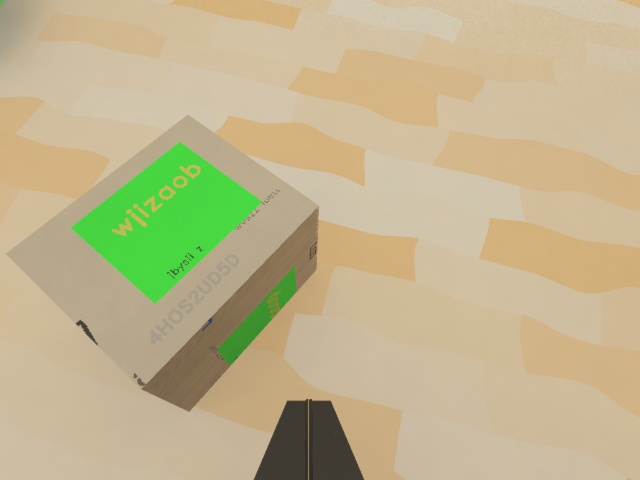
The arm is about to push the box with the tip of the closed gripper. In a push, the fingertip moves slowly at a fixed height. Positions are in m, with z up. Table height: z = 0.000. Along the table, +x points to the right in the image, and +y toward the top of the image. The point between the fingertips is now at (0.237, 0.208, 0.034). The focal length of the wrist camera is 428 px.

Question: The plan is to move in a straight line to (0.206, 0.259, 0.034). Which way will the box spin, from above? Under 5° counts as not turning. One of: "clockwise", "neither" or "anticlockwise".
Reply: anticlockwise
